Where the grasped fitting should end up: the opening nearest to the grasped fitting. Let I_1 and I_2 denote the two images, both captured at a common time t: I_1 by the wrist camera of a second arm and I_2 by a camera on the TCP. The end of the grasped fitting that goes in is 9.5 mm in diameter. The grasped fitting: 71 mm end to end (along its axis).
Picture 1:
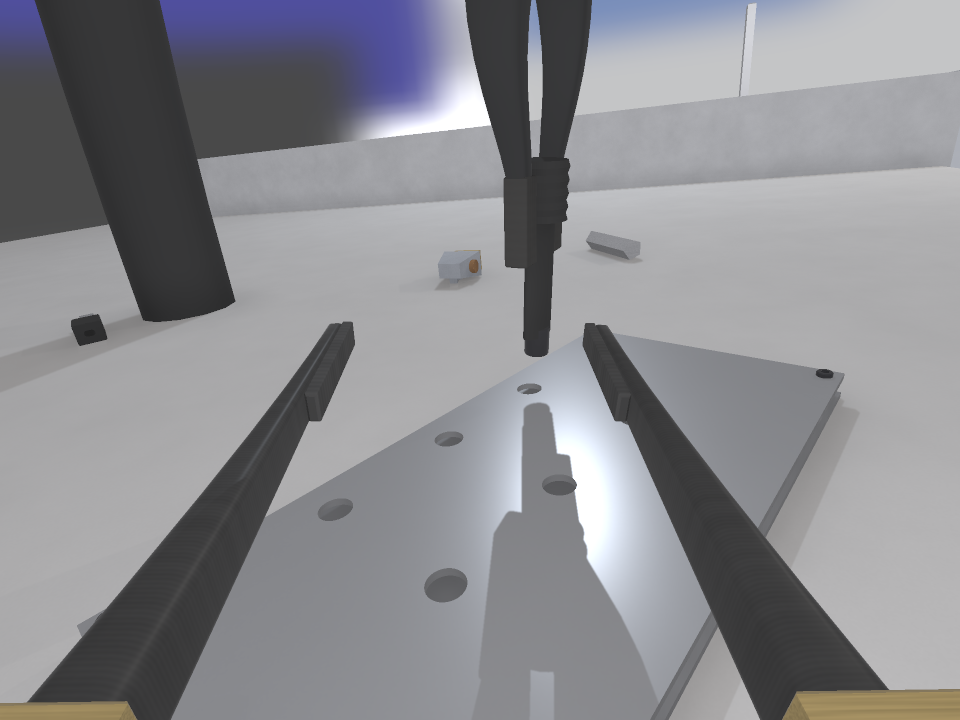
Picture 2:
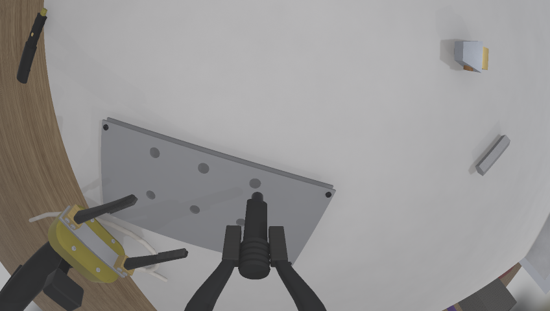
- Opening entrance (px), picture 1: (529, 388)
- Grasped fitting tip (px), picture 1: (536, 352)
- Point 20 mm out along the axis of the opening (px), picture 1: (526, 342)
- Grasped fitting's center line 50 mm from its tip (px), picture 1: (540, 222)
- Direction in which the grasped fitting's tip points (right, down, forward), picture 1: [0.01, 0.90, 0.44]
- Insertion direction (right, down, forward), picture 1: [0.09, 0.92, 0.38]
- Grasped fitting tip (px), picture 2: (257, 196)
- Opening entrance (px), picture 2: (255, 183)
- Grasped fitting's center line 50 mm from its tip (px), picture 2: (255, 245)
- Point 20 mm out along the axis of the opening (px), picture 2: (254, 196)
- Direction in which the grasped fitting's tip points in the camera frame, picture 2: [-0.03, -0.48, 0.88]
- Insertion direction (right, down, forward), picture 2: [-0.06, -0.39, 0.92]
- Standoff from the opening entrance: 15.2 mm
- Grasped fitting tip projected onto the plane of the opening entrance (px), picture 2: (257, 186)
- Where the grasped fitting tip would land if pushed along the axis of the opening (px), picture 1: (538, 387)
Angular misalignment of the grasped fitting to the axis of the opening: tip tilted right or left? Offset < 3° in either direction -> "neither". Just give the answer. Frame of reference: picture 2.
neither
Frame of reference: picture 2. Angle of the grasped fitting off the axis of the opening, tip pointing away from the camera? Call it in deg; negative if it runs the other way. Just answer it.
-6
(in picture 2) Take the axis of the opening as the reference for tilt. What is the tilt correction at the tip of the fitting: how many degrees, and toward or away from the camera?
6° away from the camera
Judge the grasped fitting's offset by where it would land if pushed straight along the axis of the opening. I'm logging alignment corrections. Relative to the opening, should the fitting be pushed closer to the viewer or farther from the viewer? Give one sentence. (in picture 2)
It should be pushed closer to the viewer.
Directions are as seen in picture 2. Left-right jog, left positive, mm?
2.3 mm
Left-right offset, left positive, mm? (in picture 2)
-2.3 mm
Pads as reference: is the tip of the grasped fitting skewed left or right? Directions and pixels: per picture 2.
Right
